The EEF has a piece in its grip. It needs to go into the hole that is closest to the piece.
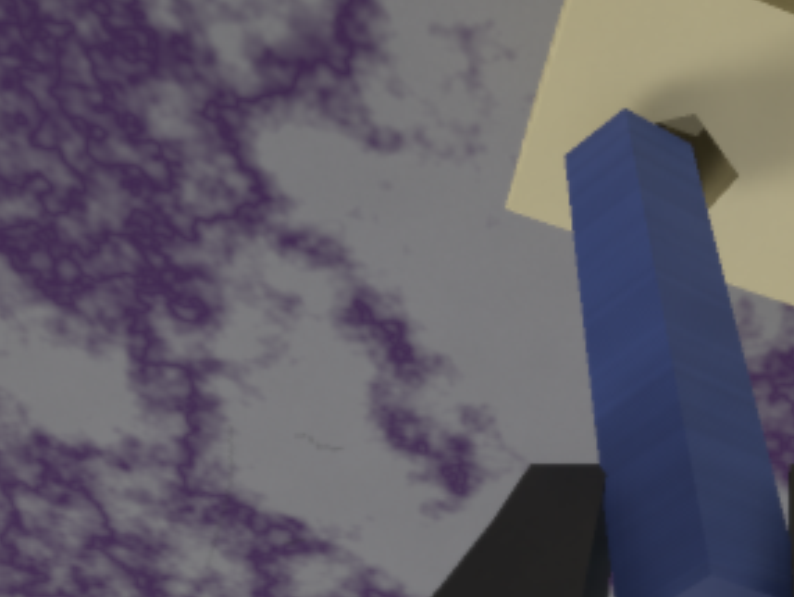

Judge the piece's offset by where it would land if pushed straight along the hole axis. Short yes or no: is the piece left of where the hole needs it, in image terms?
Yes
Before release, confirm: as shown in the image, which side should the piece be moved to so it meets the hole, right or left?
Right
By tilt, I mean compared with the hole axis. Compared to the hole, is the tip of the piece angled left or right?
Left.
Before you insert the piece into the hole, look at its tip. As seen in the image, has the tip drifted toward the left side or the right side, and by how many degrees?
The left side, 9 degrees
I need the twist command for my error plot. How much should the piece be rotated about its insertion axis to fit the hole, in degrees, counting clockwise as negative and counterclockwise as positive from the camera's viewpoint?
-22°
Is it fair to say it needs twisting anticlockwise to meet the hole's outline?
No
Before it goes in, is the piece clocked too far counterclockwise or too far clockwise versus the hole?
counterclockwise
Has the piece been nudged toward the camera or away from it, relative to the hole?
Toward it
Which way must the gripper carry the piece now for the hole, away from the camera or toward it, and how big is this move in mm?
Away from the camera, 1.3 mm.
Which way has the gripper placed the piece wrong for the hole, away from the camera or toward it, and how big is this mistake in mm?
Toward the camera, 1.3 mm.
